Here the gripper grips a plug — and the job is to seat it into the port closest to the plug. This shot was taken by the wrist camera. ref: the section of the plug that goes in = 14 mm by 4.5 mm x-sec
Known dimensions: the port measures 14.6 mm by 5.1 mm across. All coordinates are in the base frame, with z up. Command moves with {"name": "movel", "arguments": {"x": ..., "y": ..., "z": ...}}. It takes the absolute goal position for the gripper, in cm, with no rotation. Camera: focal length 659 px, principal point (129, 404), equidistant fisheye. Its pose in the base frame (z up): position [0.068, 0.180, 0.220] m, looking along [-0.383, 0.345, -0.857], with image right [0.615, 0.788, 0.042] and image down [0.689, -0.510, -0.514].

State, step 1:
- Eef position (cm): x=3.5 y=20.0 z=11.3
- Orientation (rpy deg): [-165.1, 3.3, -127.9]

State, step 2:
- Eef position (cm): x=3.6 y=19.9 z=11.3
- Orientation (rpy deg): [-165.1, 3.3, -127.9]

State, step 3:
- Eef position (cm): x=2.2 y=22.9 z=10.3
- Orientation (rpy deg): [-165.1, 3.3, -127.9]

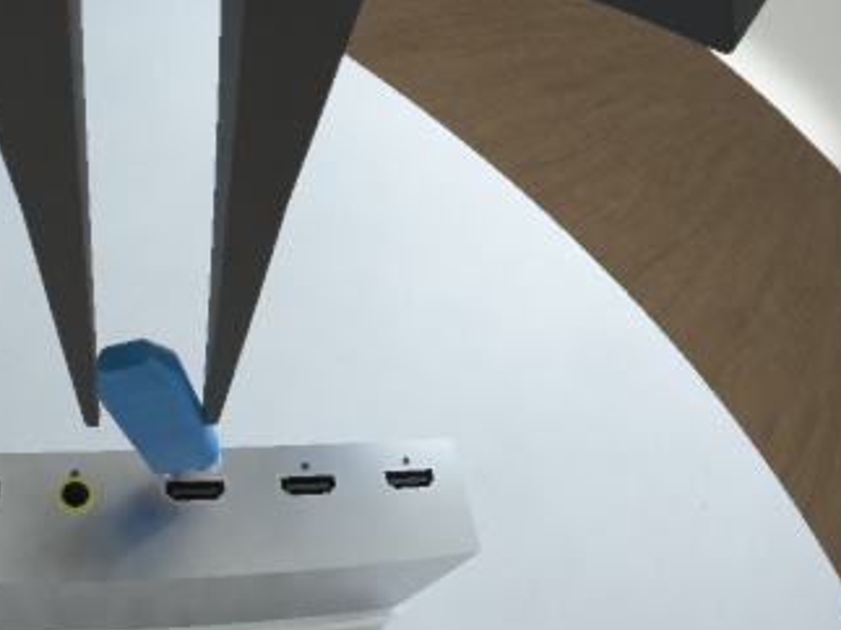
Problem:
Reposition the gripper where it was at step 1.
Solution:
{"name": "movel", "arguments": {"x": 3.5, "y": 20.0, "z": 11.3}}
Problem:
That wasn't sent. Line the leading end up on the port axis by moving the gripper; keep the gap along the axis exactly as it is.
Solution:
{"name": "movel", "arguments": {"x": 2.5, "y": 22.8, "z": 10.3}}
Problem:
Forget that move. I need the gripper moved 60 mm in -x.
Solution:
{"name": "movel", "arguments": {"x": -3.8, "y": 22.9, "z": 10.3}}
